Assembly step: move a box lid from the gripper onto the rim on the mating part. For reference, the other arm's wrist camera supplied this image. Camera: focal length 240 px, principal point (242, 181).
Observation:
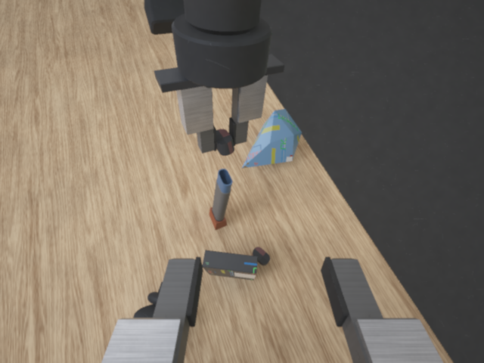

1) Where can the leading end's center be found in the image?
(224, 147)
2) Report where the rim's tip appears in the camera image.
(225, 176)
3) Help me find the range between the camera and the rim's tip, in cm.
24.6 cm
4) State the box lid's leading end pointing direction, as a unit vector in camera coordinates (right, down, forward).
[0.16, 0.69, 0.71]
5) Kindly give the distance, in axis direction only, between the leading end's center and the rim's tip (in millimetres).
33.6 mm
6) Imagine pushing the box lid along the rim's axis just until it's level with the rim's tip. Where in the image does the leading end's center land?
(221, 168)
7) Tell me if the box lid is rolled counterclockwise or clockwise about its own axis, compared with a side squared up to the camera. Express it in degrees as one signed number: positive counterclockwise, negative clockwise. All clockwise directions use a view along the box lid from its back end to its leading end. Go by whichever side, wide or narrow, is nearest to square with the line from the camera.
12.3
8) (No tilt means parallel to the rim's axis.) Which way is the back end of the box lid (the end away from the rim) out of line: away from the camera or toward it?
Away from the camera
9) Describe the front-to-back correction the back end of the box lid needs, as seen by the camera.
Leaning toward the camera
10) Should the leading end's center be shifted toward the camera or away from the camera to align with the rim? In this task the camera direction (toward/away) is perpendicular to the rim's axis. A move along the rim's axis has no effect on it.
toward
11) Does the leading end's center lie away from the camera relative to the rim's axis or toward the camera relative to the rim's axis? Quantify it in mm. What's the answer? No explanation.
away, 9.5 mm
